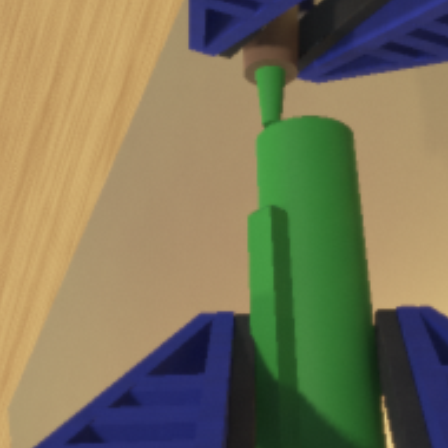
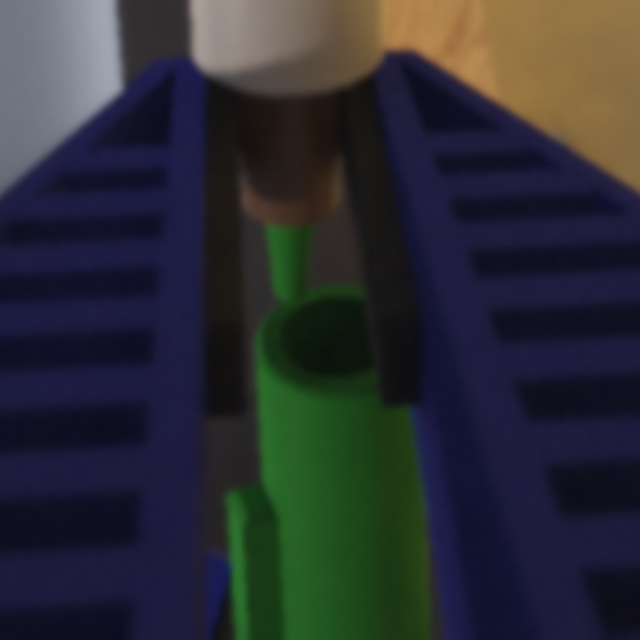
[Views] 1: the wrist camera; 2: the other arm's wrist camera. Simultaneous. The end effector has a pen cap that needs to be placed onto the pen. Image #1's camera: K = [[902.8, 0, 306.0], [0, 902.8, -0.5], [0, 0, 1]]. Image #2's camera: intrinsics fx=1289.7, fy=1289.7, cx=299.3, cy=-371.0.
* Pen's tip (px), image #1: (271, 125)
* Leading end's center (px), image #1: (304, 137)
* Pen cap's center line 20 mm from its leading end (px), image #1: (318, 322)
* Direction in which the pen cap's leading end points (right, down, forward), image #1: [-0.07, -0.82, 0.57]
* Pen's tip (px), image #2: (290, 291)
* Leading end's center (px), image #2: (338, 334)
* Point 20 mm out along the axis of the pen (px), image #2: (293, 556)
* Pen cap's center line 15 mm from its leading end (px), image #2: (346, 536)
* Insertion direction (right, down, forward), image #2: [-0.01, -0.99, -0.14]
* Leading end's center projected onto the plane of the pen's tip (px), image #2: (337, 309)
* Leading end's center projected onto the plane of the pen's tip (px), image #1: (304, 122)
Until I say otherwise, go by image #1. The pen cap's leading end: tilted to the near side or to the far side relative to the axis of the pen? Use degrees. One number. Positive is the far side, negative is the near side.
-1.3
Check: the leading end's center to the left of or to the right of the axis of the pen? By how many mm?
3.6 mm right
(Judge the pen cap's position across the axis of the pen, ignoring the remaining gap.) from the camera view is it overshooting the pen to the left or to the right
to the right
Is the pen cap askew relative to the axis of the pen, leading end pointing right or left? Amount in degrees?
1.6 degrees left
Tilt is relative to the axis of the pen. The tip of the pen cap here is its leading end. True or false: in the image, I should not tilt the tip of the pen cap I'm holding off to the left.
True
